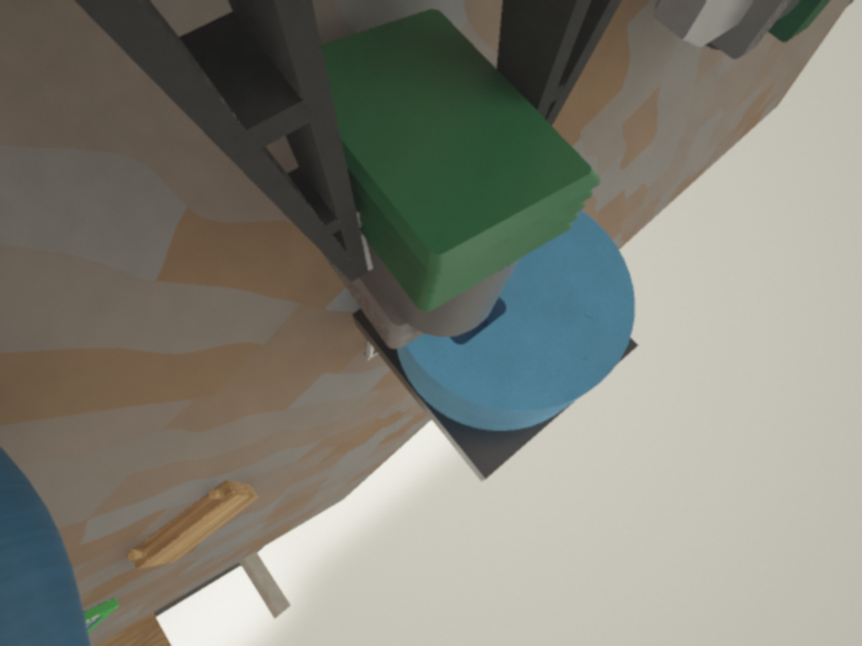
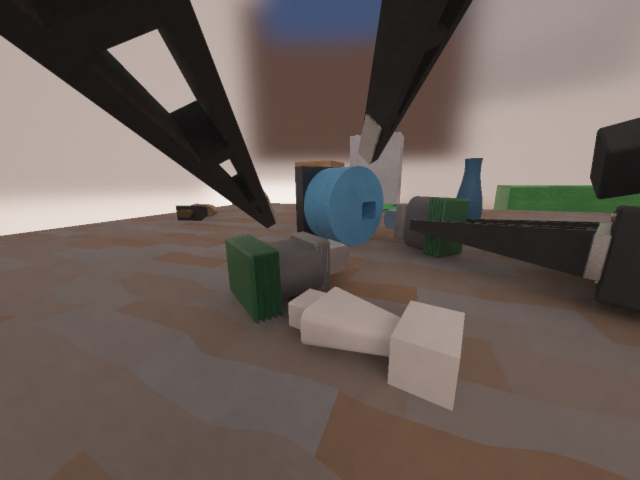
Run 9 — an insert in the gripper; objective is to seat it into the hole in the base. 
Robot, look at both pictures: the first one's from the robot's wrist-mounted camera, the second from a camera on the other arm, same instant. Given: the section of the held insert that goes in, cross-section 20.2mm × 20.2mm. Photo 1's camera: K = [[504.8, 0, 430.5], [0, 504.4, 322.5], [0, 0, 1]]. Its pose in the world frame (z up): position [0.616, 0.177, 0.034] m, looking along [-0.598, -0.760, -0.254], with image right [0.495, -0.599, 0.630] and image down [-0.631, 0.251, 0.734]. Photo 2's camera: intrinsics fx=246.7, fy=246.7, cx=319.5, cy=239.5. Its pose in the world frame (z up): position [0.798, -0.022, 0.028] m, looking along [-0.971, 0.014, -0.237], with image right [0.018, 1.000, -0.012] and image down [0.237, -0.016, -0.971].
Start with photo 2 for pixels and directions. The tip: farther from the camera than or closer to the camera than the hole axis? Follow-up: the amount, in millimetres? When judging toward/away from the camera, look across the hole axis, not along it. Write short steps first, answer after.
Photo 2: tip at [388, 217], hole at [369, 211]
Photo 1: tip at [400, 311], hole at [463, 303]
Let g be the gap along the axis, d the offset away from photo 2's camera, and s the offset downward in photo 2
s ≈ 3.8 mm
In photo 2 it looks 22.3 mm out along the axis: 0.76 g + 0.65 d - 0.01 s = 22.3
In photo 1 it looks -6.8 mm out along the axis: 0.4 g - 0.62 d + 0.68 s = -6.8
Solving: g = 10.6 mm, d = 22.0 mm
Final answer: 22.0 mm farther
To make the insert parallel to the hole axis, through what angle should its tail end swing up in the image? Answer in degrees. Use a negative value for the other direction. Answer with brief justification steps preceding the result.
Tip at [388, 217]
20 mm back along its center line: [401, 219]
If it were straight, that would be at [403, 219]
The difference has a component of 0.3 px down in the image
At about 0.93 px/mm, that's 0.3 / 0.93 = 0.3 mm
Its tail end leans asin(0.3 / 20) = 1° that way, so its tip points up in the image
Final answer: +1
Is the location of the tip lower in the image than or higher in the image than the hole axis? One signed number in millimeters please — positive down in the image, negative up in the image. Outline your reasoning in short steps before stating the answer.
Tip at [388, 217], hole at [369, 211]
Gap along the axis ≈ 10.7 mm
Pushed straight in, it lands at [380, 216]
Its miss has a component of 3.3 px down in the image
Scale that way ≈ 0.88 px/mm
Offset = 3.3 / 0.88 = 3.8 mm
Final answer: +3.8
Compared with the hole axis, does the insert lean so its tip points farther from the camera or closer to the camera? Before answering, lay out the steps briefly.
If it were straight, the insert would be seen about 54° from end-on
It's seen about 47° from end-on
Its tail end leans 54 - 47 = 7° closer to the camera, so its tip points farther from the camera
Final answer: Farther
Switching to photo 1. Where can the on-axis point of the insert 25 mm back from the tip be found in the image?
[407, 270]
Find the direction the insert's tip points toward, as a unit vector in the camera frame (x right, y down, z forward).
[-0.13, 0.42, 0.90]
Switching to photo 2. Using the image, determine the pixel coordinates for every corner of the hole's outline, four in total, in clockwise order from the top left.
[362, 202], [376, 201], [375, 221], [361, 223]
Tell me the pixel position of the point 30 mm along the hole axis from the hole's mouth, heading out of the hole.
[391, 214]
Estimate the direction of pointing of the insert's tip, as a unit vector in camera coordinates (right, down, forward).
[-0.51, -0.19, 0.84]
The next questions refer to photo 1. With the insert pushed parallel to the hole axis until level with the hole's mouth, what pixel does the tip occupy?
[401, 322]
